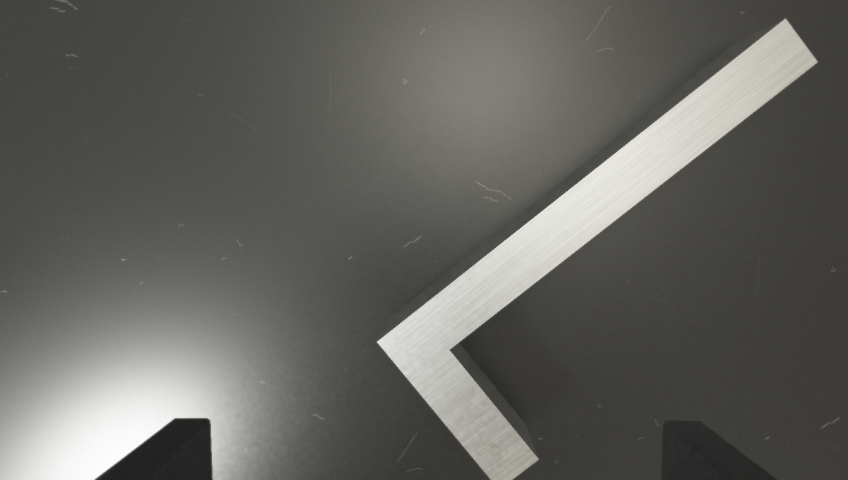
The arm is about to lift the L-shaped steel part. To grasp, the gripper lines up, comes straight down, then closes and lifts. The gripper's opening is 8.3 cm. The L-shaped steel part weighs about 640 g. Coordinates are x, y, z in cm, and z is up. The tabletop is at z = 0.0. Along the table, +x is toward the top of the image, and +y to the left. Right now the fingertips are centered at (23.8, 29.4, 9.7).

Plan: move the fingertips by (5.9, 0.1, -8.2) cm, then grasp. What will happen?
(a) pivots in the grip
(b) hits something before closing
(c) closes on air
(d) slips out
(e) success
b

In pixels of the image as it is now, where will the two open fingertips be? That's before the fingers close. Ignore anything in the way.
(302, 163) and (565, 163)

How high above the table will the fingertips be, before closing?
1.5 cm

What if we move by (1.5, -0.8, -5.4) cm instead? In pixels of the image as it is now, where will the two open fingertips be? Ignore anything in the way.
(312, 324) and (615, 324)

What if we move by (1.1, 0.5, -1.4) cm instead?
(211, 384) and (612, 386)

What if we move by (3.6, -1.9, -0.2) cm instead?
(312, 275) and (768, 275)

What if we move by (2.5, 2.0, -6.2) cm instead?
(221, 281) and (509, 282)

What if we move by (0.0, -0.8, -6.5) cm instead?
(321, 362) and (602, 364)
